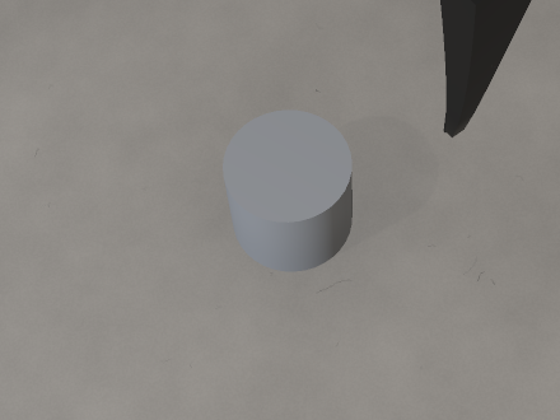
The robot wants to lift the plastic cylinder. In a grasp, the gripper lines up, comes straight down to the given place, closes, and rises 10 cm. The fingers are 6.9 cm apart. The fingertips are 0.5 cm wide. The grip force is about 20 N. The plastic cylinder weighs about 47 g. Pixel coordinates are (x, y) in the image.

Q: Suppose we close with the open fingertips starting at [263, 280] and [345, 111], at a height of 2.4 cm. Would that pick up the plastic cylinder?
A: Yes.
